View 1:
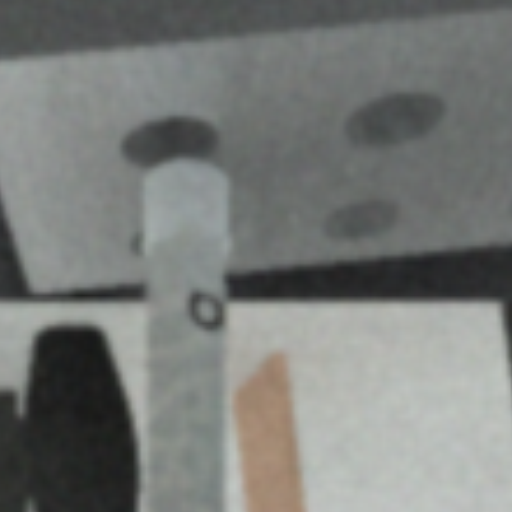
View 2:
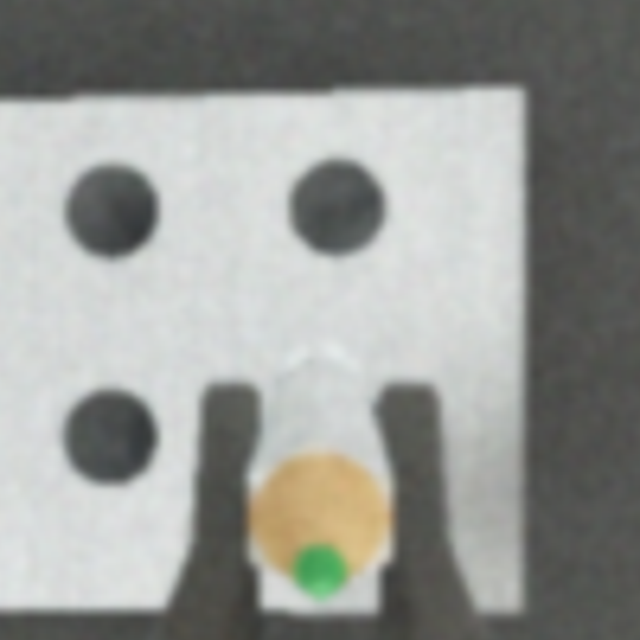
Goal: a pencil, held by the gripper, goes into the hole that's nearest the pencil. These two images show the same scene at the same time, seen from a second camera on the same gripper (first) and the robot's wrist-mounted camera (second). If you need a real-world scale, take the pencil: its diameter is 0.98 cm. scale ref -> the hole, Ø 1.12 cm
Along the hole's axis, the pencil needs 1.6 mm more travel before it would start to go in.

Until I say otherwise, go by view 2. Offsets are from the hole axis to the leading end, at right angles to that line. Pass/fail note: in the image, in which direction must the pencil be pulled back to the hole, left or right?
Right
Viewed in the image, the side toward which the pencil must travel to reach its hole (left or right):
Right
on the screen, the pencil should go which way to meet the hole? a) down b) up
a
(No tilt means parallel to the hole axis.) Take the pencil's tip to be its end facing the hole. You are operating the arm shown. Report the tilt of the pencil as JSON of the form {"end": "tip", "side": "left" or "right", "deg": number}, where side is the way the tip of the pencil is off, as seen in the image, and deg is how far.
{"end": "tip", "side": "left", "deg": 6}
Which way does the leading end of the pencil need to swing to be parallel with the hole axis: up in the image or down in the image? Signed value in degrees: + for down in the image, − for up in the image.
9
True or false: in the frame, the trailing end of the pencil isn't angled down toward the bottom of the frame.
False
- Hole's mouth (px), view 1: x=169, y=143
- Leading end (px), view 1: x=186, y=179
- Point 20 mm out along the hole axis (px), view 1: x=189, y=315
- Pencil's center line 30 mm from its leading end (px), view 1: x=186, y=416
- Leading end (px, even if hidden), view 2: x=319, y=386
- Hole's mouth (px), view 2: x=336, y=436
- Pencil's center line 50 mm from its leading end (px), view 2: x=319, y=449
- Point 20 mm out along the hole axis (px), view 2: x=316, y=431
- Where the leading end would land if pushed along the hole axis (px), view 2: x=321, y=387
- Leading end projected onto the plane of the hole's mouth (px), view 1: x=184, y=166
